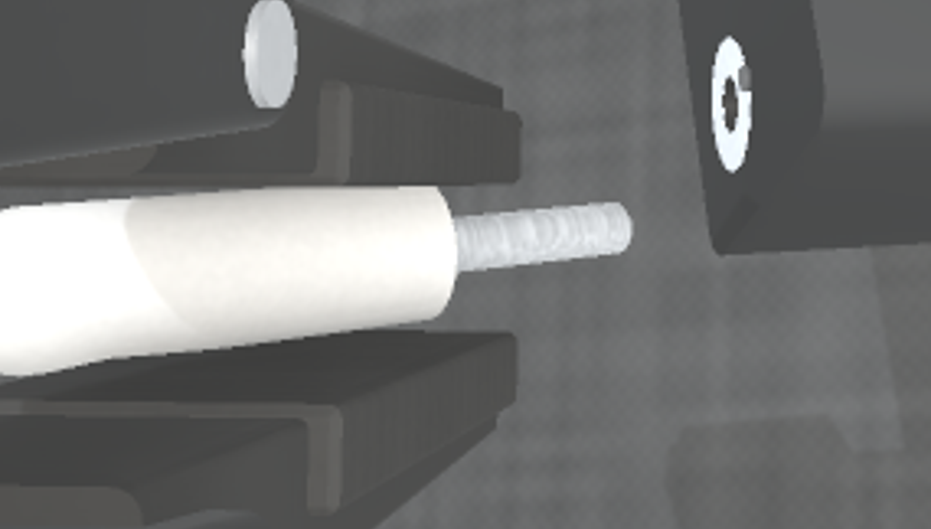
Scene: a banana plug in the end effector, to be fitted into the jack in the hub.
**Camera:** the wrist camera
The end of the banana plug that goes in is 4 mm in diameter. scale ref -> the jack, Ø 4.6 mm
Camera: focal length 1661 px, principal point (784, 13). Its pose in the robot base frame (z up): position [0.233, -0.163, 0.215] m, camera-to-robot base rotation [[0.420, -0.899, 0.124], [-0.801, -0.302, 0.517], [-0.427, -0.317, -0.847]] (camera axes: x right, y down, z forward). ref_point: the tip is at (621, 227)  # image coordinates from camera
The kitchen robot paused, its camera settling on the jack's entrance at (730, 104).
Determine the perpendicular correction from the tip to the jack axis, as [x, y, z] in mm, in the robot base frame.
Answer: [8.6, 1.1, 4.8]
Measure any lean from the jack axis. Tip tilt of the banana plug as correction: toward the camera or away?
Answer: As correction, the tip should be tilted 23.7° toward the camera.
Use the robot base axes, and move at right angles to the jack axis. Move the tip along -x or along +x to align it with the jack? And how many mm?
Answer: +x, 8.6 mm
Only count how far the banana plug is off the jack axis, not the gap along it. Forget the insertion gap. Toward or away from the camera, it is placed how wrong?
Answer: Too far away from the camera
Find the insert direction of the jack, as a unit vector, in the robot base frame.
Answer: [0.45, -0.60, -0.66]
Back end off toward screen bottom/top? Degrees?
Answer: Toward screen bottom, 1.6°
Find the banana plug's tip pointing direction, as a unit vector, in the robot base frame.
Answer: [0.40, -0.25, -0.88]
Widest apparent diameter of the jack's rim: 58 px
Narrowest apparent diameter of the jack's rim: 16 px
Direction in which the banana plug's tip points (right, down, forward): [0.75, 0.00, 0.67]
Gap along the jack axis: 8.4 mm
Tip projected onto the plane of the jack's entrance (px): (723, 221)
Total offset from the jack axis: 9.9 mm
